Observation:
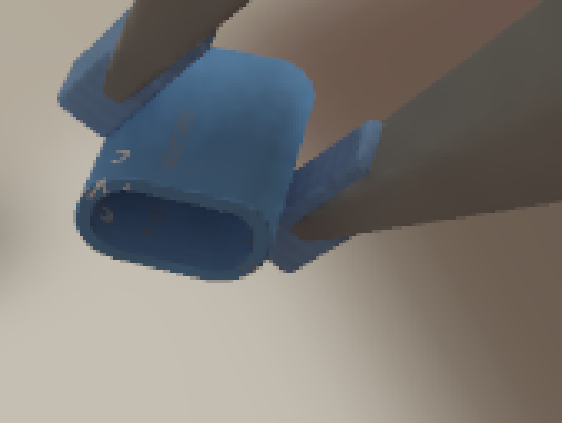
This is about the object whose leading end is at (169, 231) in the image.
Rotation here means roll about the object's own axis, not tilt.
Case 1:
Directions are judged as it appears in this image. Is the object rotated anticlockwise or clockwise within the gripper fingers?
anticlockwise
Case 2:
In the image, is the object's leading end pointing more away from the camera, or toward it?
toward
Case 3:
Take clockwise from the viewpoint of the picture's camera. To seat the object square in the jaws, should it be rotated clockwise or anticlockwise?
clockwise
